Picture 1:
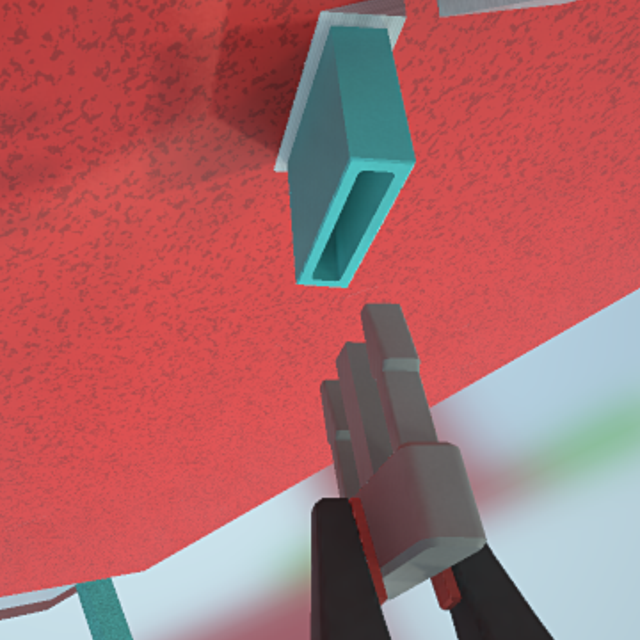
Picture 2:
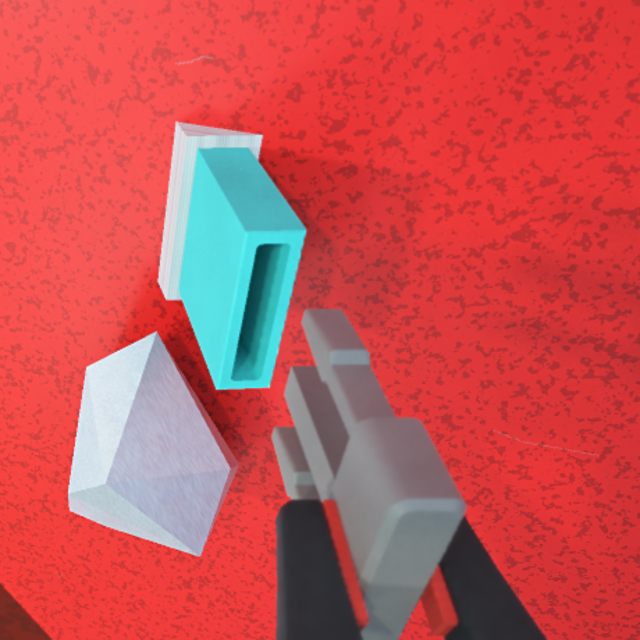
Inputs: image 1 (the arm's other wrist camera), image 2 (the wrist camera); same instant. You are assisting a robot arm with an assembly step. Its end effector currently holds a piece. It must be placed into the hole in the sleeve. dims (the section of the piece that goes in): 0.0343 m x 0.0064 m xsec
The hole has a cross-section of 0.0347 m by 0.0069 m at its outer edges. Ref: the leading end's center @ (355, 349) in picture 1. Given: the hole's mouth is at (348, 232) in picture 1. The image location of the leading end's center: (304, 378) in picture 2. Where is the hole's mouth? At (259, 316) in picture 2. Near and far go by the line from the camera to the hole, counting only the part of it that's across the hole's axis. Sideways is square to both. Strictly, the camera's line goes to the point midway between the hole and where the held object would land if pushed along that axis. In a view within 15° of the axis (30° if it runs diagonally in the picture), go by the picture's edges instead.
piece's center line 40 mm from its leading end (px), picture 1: (403, 559)
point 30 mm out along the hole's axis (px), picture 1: (365, 357)
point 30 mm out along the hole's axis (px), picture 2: (309, 416)
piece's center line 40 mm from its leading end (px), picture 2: (384, 579)
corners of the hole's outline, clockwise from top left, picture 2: (257, 243), (291, 243), (260, 380), (230, 381)
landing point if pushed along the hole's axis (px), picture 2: (261, 296)
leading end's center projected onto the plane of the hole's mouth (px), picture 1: (343, 247)

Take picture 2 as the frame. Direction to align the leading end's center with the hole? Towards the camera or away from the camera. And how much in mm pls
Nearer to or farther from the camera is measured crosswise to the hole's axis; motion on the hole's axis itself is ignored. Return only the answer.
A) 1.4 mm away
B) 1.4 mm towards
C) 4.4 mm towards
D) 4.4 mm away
D

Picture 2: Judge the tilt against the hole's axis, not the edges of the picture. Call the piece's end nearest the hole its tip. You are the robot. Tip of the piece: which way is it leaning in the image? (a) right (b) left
a

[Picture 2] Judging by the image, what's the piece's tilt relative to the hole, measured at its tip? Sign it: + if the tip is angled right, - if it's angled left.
5°

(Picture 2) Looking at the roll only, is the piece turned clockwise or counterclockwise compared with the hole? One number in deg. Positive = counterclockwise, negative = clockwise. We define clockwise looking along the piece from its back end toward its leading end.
1

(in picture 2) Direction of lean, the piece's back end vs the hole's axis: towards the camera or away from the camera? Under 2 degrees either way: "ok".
ok

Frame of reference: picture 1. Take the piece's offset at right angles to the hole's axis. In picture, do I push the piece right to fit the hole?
Yes

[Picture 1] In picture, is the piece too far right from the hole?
No
